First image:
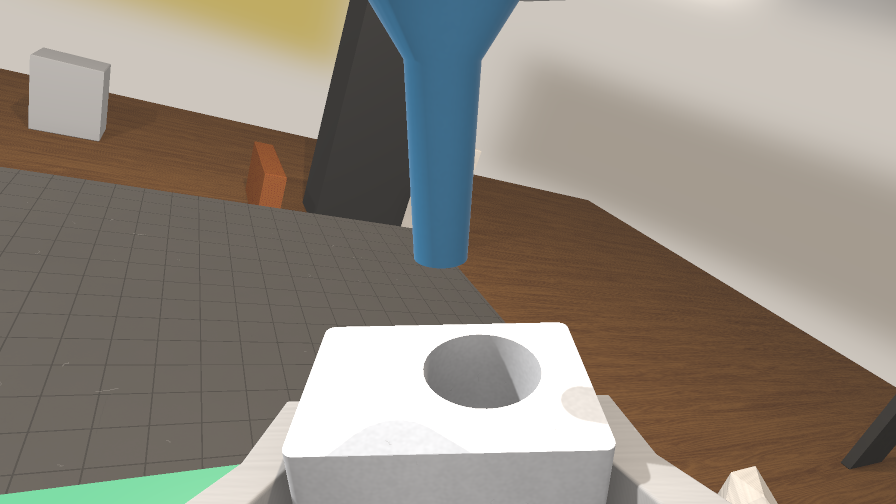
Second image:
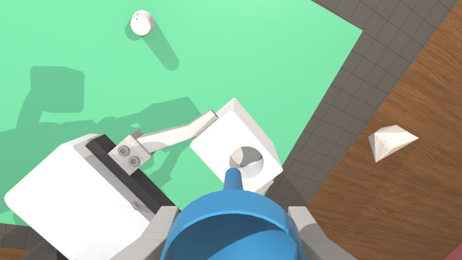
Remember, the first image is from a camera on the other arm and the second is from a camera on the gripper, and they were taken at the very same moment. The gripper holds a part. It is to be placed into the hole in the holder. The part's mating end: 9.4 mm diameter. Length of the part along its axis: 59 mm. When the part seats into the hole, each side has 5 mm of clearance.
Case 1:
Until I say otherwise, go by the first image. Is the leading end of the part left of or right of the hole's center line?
Left
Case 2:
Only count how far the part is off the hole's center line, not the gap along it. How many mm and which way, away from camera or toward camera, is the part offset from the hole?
3.5 mm toward the camera.
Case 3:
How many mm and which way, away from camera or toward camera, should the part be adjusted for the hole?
3.5 mm away from the camera.
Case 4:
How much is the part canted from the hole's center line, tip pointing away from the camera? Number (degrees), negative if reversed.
-1.3
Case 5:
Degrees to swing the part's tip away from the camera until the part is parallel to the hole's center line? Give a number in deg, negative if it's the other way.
+1.3
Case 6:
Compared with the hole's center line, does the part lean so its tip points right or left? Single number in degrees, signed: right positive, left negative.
-1.7
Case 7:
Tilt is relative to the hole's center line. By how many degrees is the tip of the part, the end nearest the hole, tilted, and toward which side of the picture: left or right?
1.7° to the left
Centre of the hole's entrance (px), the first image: [481, 367]
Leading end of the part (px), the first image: [440, 257]
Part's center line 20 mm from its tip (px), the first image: [442, 111]
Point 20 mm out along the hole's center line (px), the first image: [483, 258]
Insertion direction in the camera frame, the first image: [0.02, 0.91, 0.41]
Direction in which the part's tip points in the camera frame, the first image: [-0.01, 0.92, 0.39]
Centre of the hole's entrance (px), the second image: [246, 162]
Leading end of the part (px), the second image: [233, 174]
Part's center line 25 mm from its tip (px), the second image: [233, 203]
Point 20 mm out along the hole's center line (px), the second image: [246, 178]
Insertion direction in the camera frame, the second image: [0.04, -0.26, 0.96]
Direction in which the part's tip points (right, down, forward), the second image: [0.01, -0.27, 0.96]
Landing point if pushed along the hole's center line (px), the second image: [234, 158]
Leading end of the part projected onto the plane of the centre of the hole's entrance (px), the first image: [443, 381]
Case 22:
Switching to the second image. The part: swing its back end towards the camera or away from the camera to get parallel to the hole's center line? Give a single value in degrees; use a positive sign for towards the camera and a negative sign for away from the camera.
+0.5
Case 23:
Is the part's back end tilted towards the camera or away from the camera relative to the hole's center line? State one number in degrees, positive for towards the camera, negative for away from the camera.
-0.5
